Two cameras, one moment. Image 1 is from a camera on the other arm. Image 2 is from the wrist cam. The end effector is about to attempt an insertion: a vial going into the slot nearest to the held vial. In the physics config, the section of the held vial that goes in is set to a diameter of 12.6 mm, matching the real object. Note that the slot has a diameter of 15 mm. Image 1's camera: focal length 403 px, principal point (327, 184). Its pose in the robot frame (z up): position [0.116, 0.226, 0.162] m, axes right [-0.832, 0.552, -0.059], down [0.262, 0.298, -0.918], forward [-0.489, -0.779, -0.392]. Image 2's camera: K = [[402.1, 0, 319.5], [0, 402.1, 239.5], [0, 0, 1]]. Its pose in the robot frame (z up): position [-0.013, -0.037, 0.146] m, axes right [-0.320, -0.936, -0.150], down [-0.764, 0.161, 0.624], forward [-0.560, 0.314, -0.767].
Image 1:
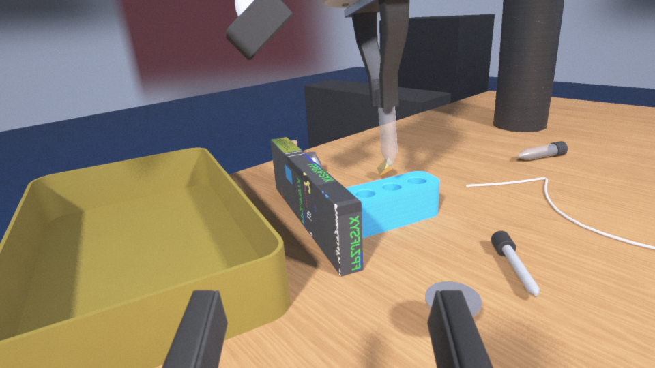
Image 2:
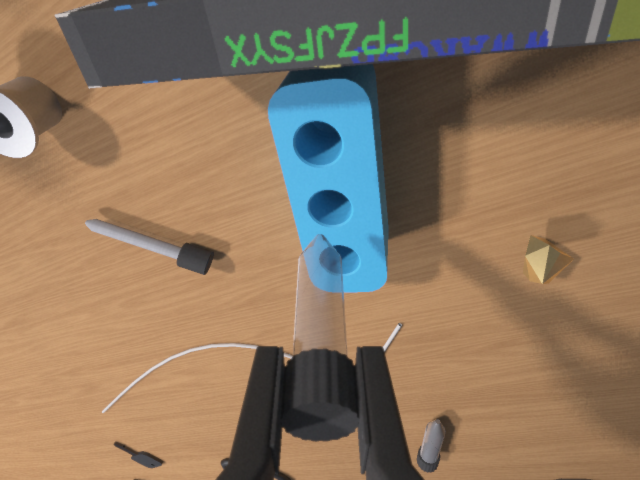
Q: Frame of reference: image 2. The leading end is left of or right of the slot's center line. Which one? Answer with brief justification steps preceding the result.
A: Leading end at (320, 237), slot at (330, 209)
Gap along the axis ≈ 18.3 mm
Pushed straight in, it lands at (327, 205)
Its miss has a component of 3.1 px left
Scale that way ≈ 2.87 px/mm
Offset = 3.1 / 2.87 = 1.1 mm
Answer: Left

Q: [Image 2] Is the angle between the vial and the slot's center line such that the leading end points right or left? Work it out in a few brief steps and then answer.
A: Leading end at (320, 237)
50 mm back along its center line: (320, 381)
If it were straight, that would be at (285, 380)
The difference has a component of 33.6 px right
At about 4.62 px/mm, that's 33.6 / 4.62 = 7.3 mm
Its rear end leans asin(7.3 / 50) = 8° that way, so its leading end points left
Answer: Left

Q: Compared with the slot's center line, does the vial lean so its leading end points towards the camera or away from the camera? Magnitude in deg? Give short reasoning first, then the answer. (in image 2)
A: If it were straight, the vial would be seen about 40° from end-on
It's seen about 38° from end-on
Its rear end leans 40 - 38 = 2° towards the camera, so its leading end points away from the camera
Answer: Away, 2 degrees
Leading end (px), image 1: (390, 165)
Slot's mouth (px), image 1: (391, 186)
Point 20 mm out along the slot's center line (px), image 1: (391, 163)
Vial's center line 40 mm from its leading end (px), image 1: (387, 114)
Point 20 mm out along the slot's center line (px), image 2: (321, 245)
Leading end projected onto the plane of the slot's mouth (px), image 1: (390, 187)

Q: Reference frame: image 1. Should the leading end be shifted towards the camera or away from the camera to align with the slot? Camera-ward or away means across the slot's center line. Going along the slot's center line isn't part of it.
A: Away

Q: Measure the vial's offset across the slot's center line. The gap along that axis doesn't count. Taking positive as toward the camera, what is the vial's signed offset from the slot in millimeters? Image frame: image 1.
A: +1.4 mm
